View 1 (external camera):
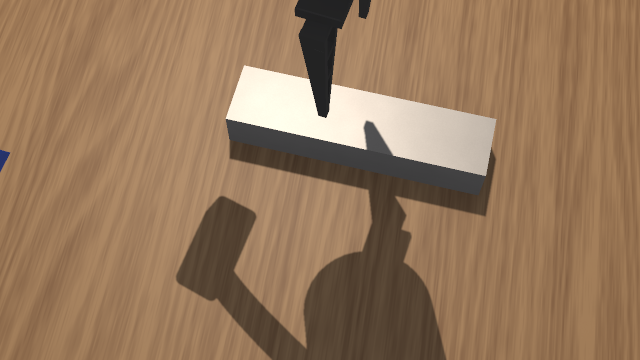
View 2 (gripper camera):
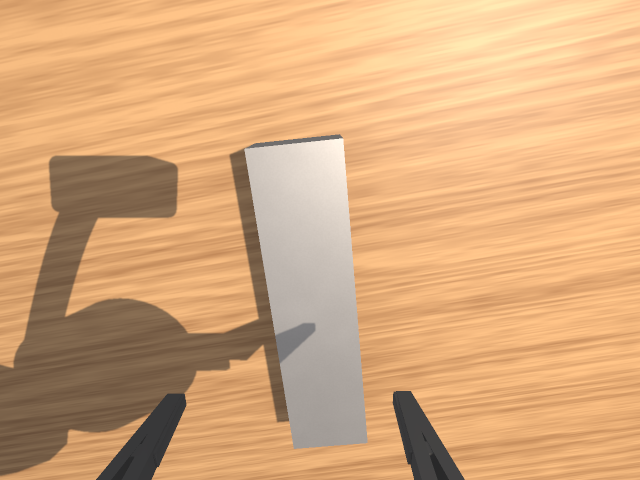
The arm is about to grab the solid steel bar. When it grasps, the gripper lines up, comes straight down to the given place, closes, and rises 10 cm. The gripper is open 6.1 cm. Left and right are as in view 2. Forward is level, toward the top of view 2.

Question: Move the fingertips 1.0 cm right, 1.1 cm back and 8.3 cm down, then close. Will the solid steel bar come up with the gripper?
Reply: Yes.
